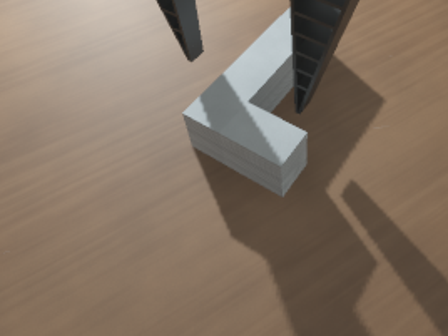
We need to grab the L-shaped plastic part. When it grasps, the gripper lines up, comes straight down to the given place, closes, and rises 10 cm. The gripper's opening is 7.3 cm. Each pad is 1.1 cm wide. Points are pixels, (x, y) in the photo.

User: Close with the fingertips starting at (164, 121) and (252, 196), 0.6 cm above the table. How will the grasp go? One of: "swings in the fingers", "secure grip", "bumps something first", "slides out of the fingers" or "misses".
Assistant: slides out of the fingers
